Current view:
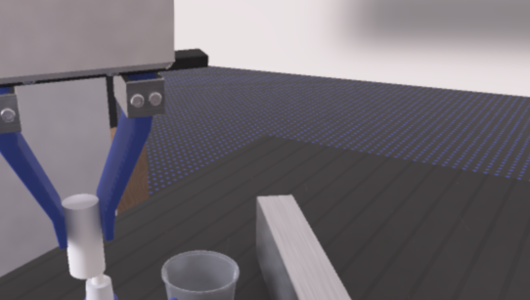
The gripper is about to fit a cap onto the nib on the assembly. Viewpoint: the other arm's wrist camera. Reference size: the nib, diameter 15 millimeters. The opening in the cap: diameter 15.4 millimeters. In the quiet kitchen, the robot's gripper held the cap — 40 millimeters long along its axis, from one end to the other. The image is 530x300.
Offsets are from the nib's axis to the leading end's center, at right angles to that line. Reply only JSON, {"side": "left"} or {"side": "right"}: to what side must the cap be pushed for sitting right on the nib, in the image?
{"side": "right"}
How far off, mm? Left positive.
4.9 mm
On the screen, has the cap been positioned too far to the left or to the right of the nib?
It has been positioned too far to the left.
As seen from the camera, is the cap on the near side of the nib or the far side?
near
